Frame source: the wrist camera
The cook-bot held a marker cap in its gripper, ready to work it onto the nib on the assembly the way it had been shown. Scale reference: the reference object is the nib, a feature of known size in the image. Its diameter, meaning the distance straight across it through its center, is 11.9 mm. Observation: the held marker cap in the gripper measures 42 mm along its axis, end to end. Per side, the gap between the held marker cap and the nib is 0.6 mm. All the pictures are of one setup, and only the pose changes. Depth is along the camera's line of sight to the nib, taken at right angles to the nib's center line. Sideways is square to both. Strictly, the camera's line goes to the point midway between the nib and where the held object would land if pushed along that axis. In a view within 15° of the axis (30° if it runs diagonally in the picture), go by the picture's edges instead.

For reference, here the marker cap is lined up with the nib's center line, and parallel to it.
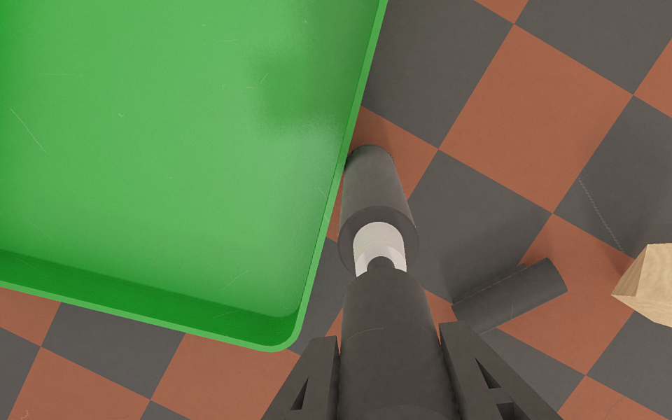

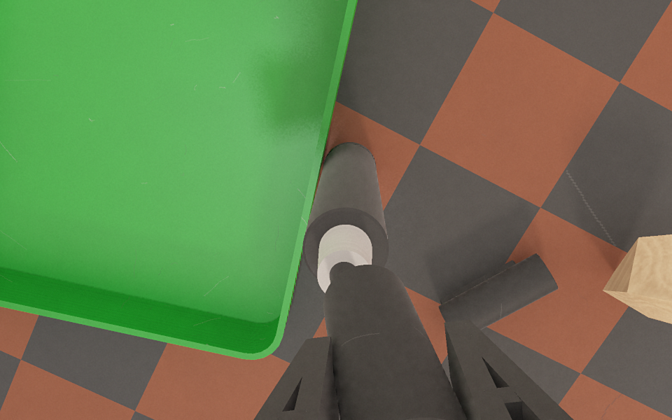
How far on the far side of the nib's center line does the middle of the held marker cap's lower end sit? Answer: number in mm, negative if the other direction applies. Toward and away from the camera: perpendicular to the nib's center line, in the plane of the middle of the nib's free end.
0.7
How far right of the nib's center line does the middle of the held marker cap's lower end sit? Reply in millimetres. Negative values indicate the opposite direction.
4.0
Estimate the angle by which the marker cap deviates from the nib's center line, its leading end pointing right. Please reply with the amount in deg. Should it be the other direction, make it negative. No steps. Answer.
-7
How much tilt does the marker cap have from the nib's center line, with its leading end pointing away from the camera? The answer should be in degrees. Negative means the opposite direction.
-3

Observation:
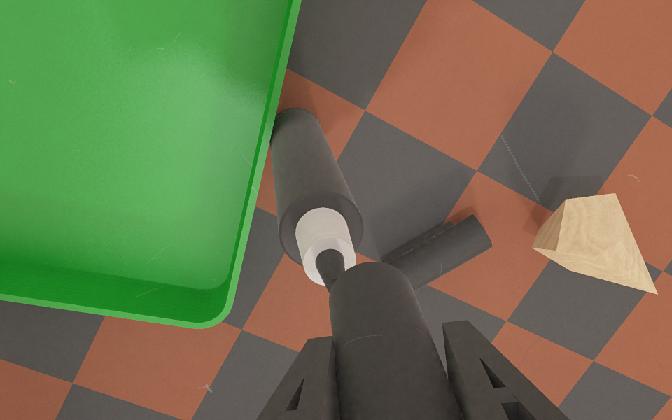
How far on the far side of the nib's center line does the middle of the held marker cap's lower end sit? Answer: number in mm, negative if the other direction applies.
2.0
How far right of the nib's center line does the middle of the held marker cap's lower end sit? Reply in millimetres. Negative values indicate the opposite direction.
5.3
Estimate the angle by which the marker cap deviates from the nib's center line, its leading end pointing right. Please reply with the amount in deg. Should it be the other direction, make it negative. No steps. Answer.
3
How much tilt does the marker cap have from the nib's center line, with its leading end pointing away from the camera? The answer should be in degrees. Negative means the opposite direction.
3

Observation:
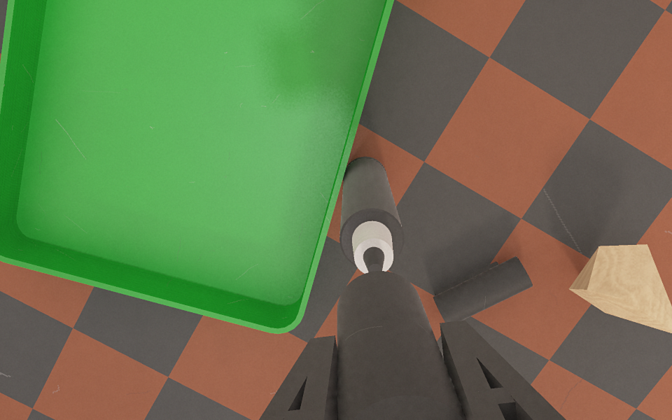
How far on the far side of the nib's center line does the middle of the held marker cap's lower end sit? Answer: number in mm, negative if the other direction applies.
-8.7
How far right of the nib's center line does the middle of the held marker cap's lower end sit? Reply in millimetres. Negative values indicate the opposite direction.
-0.1
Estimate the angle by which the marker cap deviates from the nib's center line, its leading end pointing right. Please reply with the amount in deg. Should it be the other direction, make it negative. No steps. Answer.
-2
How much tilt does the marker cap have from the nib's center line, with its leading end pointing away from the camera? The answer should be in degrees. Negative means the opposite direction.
2

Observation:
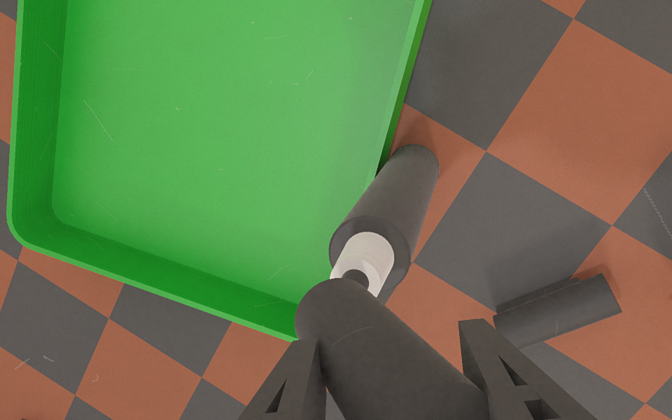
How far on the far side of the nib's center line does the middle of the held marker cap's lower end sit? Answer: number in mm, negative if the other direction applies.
-0.2
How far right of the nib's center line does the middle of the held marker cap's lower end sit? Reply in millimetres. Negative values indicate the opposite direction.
-0.1
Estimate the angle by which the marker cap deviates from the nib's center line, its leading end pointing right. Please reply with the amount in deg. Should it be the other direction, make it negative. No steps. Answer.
-24
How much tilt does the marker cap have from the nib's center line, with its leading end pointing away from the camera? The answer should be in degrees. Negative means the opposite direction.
20

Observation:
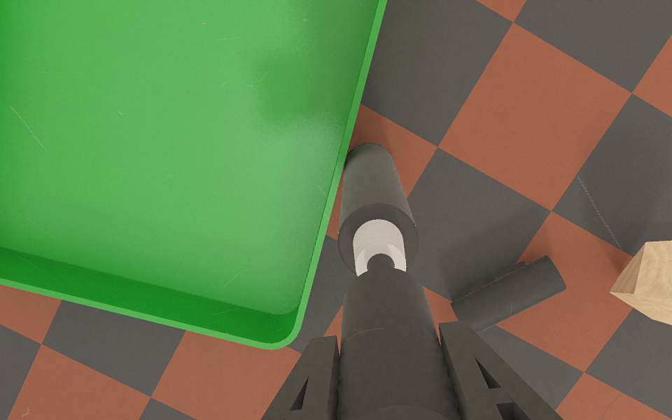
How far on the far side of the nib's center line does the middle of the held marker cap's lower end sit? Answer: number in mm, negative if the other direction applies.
0.2
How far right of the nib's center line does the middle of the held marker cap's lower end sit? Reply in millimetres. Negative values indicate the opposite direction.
-0.1
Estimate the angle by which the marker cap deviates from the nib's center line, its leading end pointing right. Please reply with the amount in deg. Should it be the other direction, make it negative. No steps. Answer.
0
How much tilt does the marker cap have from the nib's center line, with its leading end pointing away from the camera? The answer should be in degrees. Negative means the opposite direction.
0

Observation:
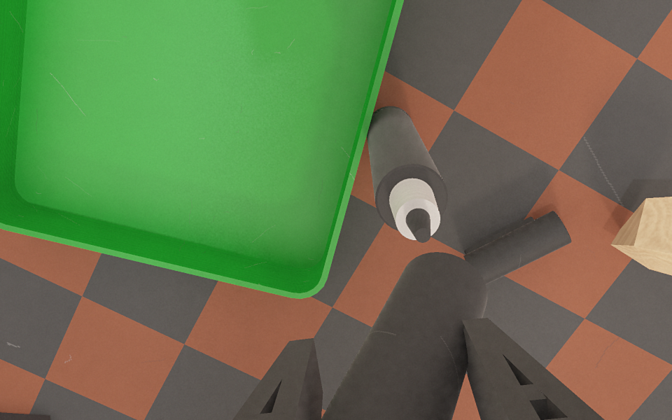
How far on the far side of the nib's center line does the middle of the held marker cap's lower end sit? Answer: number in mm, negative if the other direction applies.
-1.8
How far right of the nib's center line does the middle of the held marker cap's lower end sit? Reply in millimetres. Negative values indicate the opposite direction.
0.6
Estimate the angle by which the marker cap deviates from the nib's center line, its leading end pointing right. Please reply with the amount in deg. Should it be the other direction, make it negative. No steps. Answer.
22
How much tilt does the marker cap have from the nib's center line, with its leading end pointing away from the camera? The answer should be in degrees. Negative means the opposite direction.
0
